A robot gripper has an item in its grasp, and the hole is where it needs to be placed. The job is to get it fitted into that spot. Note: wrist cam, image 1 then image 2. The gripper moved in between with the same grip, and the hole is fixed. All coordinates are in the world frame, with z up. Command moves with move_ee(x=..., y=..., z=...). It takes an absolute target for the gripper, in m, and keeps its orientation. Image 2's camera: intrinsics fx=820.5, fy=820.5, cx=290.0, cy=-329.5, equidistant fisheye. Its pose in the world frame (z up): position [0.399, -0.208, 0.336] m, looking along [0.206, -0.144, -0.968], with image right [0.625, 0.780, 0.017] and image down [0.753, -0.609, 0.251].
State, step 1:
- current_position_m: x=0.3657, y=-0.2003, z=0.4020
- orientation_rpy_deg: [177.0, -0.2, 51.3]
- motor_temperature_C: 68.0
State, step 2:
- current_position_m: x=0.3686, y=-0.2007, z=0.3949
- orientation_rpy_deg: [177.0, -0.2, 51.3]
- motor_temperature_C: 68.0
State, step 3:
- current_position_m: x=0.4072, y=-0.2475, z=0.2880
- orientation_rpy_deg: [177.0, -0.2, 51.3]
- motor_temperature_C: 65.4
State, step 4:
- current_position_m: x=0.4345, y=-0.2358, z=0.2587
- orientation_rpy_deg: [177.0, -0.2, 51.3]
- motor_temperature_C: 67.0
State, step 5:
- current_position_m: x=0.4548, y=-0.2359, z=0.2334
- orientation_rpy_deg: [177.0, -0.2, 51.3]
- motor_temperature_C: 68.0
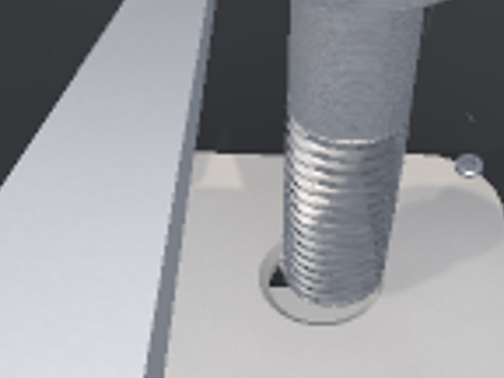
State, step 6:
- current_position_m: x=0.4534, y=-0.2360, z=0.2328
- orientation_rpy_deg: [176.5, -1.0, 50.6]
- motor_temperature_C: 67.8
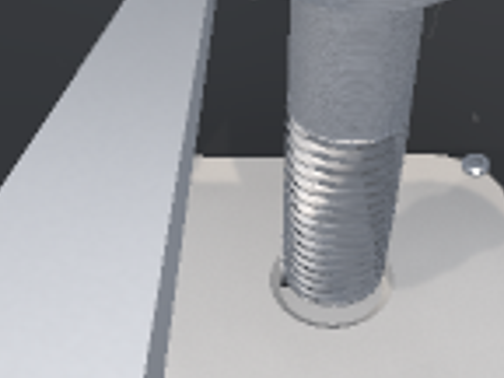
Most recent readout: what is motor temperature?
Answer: 67.8 C

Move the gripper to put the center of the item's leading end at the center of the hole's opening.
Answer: move_ee(x=0.4563, y=-0.2384, z=0.2328)
